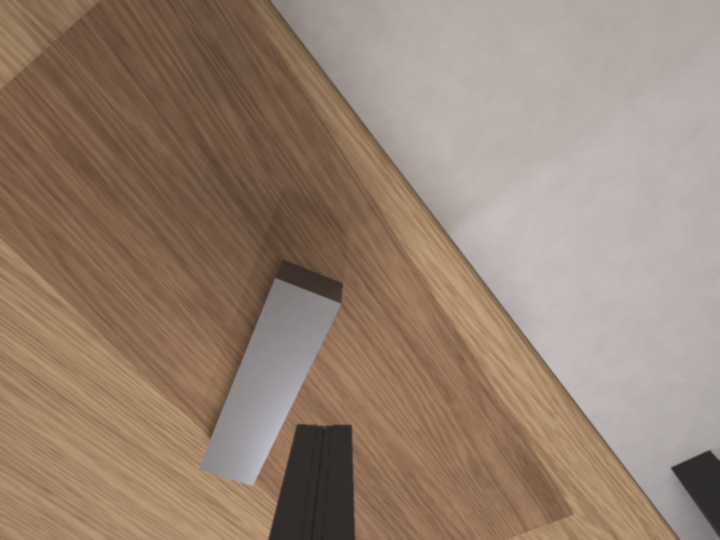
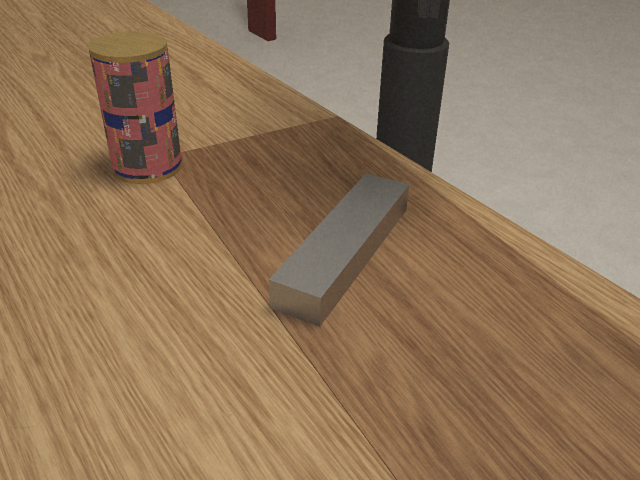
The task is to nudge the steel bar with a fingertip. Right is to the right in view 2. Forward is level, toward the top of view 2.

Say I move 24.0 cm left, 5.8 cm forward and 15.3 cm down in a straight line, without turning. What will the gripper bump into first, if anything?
The can
